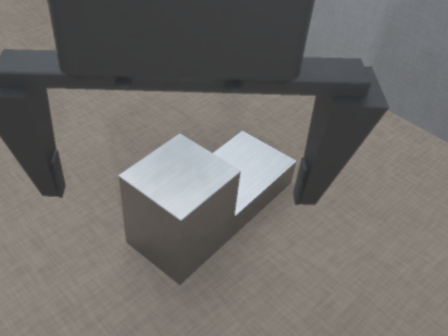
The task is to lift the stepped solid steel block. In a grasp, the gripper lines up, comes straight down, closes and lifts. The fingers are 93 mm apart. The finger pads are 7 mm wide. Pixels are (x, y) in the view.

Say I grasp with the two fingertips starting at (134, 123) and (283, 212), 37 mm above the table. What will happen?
It's held firmly, and lifts cleanly.
